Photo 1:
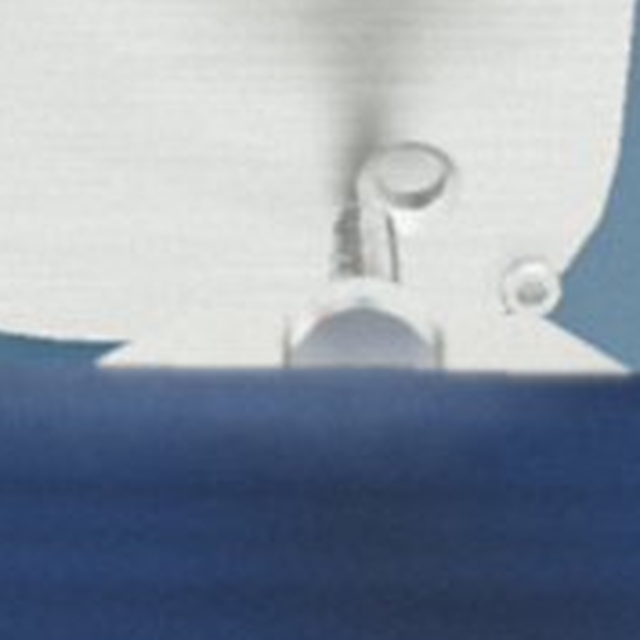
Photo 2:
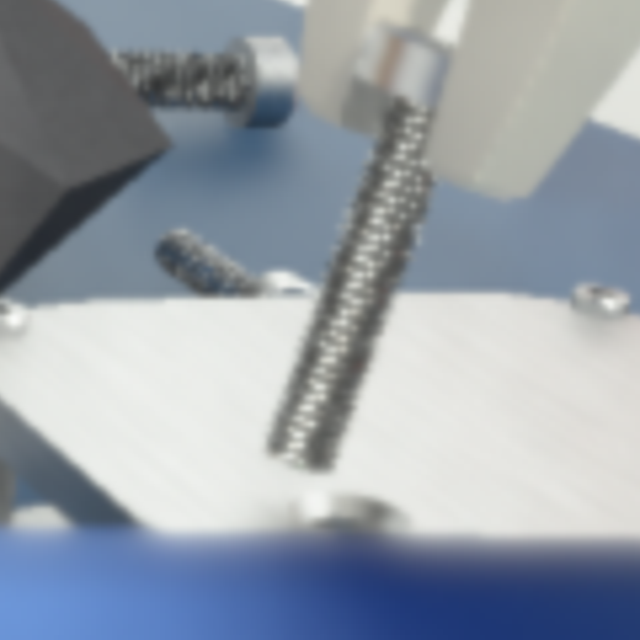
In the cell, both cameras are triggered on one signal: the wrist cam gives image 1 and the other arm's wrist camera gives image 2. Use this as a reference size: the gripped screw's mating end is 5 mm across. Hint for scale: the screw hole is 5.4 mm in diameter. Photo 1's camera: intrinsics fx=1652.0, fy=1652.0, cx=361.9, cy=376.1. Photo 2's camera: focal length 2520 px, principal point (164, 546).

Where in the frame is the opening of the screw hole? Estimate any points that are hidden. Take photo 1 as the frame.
(410, 188)

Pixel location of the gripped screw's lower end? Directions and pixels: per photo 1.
(365, 233)

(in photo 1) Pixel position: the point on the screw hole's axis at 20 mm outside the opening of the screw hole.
(415, 346)

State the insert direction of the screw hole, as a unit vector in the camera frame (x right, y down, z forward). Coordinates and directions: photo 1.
[0.01, -0.59, 0.81]

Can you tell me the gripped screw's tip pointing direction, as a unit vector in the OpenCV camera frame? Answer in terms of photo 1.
[0.01, -0.39, 0.92]

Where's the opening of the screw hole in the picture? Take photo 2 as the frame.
(350, 514)

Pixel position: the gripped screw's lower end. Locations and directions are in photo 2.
(296, 461)

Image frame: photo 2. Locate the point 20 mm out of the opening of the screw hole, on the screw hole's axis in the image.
(400, 197)

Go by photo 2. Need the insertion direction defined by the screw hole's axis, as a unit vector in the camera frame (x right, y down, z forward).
[-0.12, 0.92, 0.37]

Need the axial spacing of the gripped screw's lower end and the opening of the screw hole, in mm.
2.4 mm

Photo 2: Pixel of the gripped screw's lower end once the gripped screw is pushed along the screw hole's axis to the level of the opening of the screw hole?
(290, 497)

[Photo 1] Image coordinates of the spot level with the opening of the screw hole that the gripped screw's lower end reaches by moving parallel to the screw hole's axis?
(365, 216)

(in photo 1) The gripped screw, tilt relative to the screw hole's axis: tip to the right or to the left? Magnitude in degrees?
0 degrees

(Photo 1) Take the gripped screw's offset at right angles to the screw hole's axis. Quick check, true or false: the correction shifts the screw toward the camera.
True

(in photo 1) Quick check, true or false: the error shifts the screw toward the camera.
False

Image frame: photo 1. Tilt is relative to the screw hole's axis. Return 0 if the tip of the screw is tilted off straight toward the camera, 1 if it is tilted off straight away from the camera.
1

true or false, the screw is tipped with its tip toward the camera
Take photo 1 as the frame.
false
